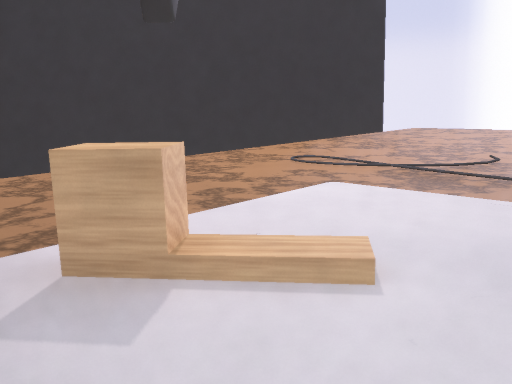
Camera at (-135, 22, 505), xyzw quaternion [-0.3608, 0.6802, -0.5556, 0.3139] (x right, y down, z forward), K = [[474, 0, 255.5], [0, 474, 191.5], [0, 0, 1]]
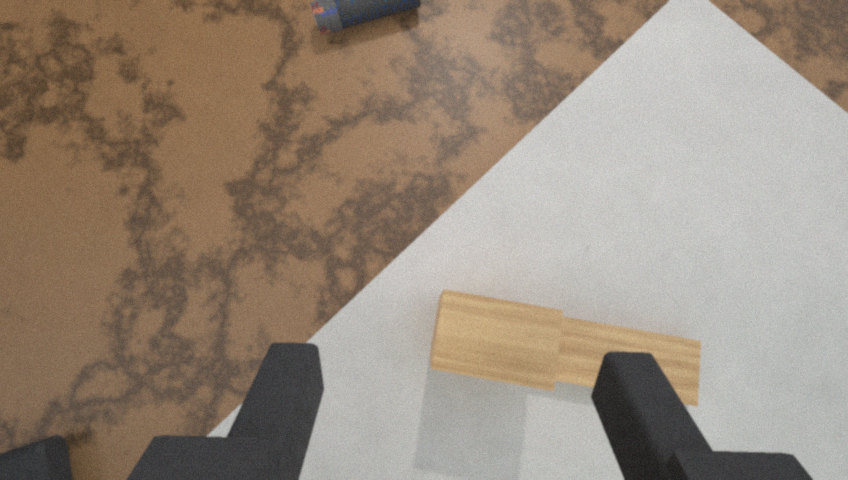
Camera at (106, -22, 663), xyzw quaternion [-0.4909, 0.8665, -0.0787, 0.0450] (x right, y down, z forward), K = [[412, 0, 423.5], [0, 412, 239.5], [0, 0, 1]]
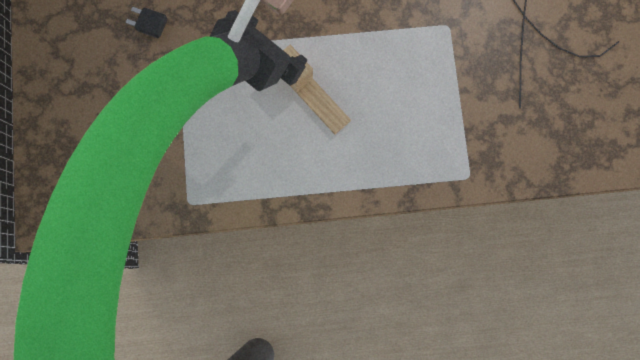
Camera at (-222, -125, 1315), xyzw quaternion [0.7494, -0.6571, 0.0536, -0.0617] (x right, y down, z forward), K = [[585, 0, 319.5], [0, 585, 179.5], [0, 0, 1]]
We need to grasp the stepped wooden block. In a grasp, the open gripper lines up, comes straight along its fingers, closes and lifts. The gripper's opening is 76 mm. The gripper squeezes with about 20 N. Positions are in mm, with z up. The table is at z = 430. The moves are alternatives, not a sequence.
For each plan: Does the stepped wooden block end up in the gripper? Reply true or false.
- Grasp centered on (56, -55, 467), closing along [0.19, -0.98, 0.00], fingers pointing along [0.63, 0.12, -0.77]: false
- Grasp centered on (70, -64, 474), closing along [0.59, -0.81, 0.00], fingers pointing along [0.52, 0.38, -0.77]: true
